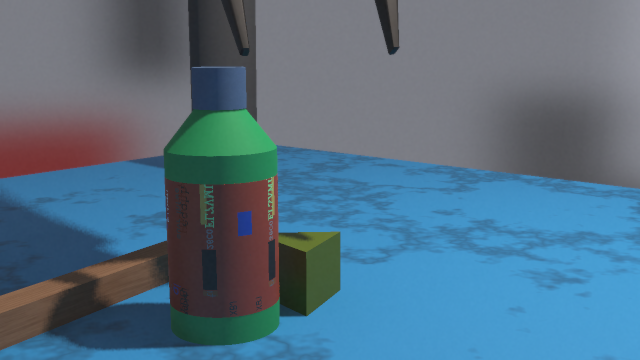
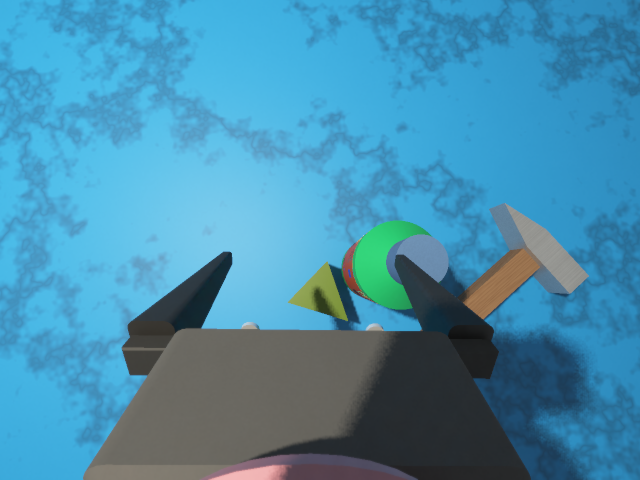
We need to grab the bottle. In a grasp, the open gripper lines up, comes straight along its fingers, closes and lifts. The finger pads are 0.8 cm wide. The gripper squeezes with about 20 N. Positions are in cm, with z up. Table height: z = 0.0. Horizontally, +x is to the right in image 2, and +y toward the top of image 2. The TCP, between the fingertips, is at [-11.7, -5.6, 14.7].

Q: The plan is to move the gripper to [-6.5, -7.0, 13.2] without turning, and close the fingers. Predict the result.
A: A finger catches its edge, and pushes it aside.

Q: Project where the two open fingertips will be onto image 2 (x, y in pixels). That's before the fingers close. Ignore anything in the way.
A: [334, 285] and [481, 287]

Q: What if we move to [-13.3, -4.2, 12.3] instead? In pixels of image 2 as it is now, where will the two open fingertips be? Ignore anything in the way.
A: [217, 234] and [355, 237]

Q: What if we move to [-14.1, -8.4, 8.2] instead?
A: [220, 303] and [336, 304]

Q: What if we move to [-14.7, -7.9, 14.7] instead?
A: [168, 303] and [335, 305]
